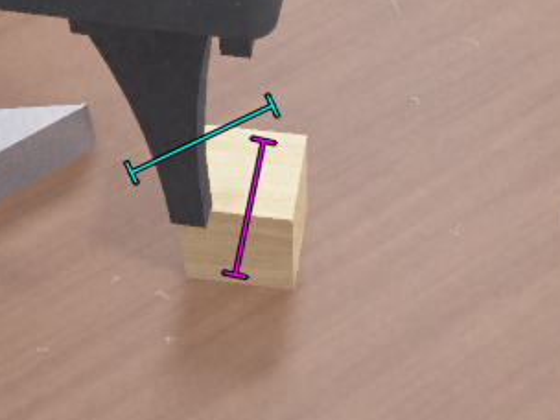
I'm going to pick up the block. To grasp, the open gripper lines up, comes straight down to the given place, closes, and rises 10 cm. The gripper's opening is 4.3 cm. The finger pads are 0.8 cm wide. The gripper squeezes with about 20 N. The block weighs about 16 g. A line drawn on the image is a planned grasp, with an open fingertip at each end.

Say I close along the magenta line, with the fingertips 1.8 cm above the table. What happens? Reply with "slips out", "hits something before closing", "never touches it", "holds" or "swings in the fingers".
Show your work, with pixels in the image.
Open fingertips: (235, 274) and (263, 140)
Way in: clear.
The fingers overlap it by 1.7 cm from their tips.
Width at the pads: 2.5 cm
Once gripped, the pads press on it head-on.
Weight: about 16 g
Center of mass: (245, 207), 0.1 cm horizontally from the middle of where it's gripped
The pads can hold that.
Answer: holds
